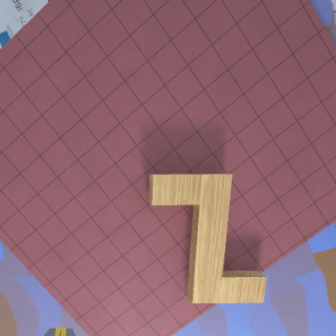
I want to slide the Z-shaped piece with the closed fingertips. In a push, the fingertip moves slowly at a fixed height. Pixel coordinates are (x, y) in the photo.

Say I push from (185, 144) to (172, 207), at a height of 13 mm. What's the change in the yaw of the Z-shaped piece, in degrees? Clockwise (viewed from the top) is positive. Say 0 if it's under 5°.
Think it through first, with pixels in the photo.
In the photo, it goes mostly down.
The center of mass is at (207, 239).
The push's line passes left of the center of mass.
Pushing down, left of the center of mass, turns it counterclockwise.
Answer: -13
